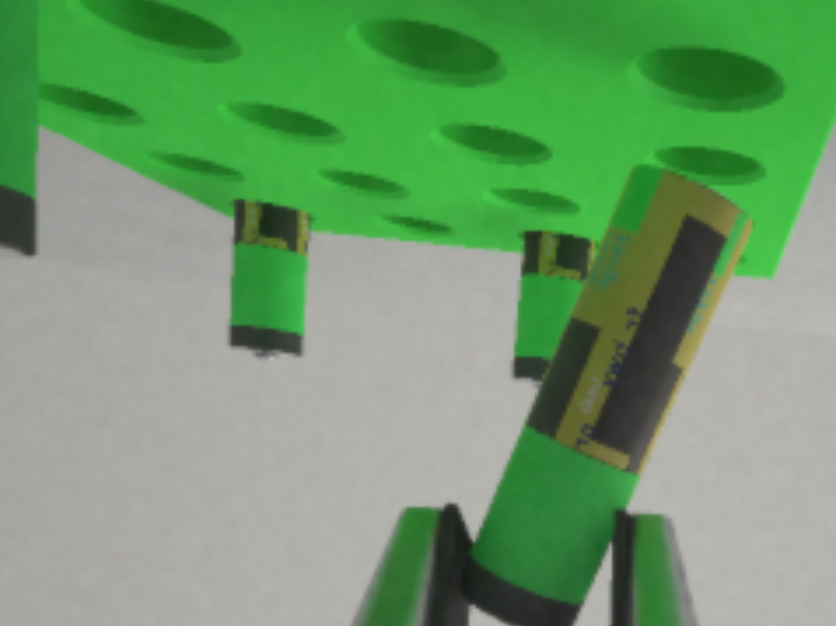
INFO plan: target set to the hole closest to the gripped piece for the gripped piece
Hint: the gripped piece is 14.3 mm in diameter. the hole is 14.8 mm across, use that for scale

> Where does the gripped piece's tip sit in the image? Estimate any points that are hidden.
(694, 195)
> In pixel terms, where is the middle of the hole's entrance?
(705, 82)
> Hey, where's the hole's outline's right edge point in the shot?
(775, 89)
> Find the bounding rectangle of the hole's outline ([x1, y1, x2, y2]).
[636, 51, 775, 108]
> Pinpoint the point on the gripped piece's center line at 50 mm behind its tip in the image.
(513, 610)
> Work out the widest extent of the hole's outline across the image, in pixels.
140 px
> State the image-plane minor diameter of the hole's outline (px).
55 px
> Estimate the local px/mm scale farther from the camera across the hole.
3.7
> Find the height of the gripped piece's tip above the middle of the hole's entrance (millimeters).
11 mm
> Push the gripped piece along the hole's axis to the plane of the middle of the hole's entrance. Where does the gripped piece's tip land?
(706, 82)
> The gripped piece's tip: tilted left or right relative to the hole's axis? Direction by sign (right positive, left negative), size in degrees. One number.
18.0
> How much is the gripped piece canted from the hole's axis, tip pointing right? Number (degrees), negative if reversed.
18.0
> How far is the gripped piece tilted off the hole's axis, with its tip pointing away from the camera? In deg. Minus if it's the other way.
-1.5
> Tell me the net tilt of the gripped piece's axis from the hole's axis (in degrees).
18.1°
